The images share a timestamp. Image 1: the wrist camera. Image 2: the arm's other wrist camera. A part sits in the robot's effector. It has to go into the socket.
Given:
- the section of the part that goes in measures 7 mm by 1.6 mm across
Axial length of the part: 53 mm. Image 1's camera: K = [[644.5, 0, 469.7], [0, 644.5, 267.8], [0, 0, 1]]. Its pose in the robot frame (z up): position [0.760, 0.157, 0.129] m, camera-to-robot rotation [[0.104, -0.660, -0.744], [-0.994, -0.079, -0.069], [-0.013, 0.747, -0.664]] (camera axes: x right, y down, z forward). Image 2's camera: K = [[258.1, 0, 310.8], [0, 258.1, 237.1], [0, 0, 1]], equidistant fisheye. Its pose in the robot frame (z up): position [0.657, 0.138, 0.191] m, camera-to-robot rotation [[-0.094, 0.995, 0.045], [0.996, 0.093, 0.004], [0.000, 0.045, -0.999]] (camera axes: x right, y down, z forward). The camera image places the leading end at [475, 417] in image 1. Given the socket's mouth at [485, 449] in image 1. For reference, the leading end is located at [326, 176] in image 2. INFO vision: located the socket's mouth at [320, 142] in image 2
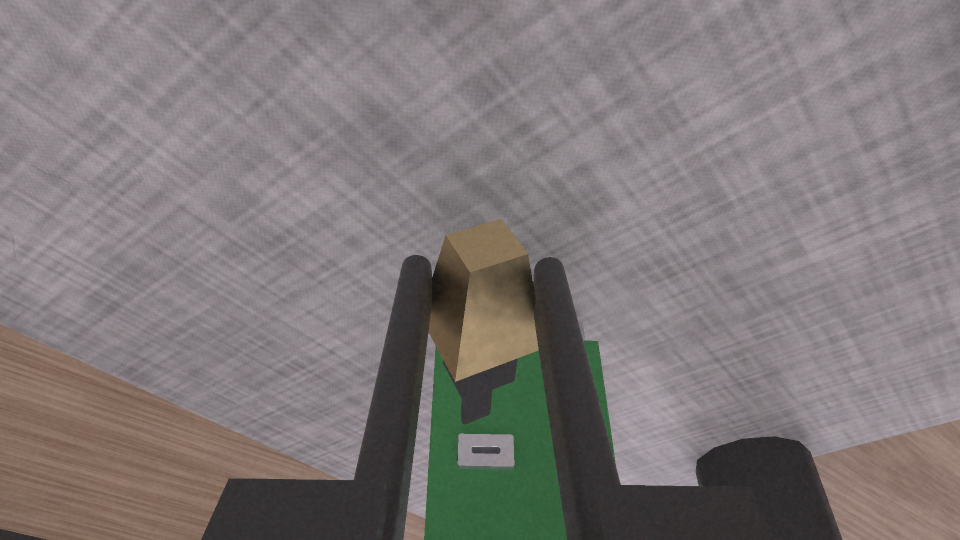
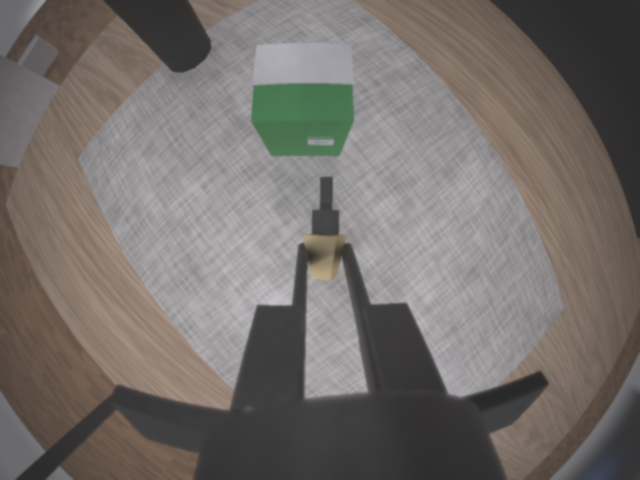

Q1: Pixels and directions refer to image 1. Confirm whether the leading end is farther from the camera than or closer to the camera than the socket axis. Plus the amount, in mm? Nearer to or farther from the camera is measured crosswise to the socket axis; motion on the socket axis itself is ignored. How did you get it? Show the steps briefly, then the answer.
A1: Image 1: leading end at [475, 417], socket at [485, 449]
Image 2: leading end at [326, 176], socket at [320, 142]
Let g be the gap along the axis, d the offset away from image 1's camera, and s the offset to the right in image 1
s ≈ -2.9 mm
In image 1 it looks 6.9 mm out along the axis: 0.44 g + 0.9 d + 0.02 s = 6.9
In image 2 it looks 18.1 mm out along the axis: 0.95 g + 0.32 d - 0.03 s = 18.1
Solving: g = 19.6 mm, d = -1.8 mm
Final answer: closer, 1.8 mm
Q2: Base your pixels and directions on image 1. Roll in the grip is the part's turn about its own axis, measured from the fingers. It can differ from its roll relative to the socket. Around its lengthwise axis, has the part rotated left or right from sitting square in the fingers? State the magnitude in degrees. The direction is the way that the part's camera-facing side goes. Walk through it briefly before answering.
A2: Across its leading end, its midline runs from [461, 422] to [489, 411]
Square in the fingers, that would run from [459, 416] to [491, 417]
So it's rolled about 26° right
Final answer: right, 26°
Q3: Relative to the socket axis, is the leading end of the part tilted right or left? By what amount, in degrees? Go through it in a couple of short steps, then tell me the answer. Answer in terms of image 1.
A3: Leading end at [475, 417]
50 mm back along its center line: [485, 258]
If it were straight, that would be at [482, 269]
The difference has a component of 2.6 px right
At about 5.97 px/mm, that's 2.6 / 5.97 = 0.4 mm
Its rear end leans asin(0.4 / 50) = 0° that way
Final answer: 0°
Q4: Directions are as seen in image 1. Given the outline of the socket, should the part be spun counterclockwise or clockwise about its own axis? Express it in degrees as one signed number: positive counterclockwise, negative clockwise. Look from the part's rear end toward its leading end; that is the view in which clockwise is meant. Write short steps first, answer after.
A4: Across its leading end, its midline runs from [461, 422] to [489, 411]
Matched to the socket, that would run from [459, 416] to [491, 417]
So it's rolled about 26° counterclockwise
Final answer: -26
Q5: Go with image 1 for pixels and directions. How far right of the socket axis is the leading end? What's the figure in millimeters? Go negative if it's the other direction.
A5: -2.9
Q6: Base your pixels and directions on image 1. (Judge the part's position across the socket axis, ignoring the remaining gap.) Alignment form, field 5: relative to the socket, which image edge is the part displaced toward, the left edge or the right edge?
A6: Left edge
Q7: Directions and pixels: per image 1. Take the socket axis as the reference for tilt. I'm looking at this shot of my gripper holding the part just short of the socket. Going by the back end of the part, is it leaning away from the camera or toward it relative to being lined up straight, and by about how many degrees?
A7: Away from the camera, 3°
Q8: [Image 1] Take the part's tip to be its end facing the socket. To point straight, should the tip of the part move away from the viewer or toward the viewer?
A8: away
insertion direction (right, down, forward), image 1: [-0.02, 0.66, 0.75]
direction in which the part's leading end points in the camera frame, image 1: [-0.03, 0.70, 0.71]
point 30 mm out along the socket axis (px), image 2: [320, 196]
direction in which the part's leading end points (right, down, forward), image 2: [0.02, -1.00, -0.09]
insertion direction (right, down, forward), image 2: [0.00, -1.00, -0.04]
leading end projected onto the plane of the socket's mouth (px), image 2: [326, 141]
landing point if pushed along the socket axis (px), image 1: [473, 456]
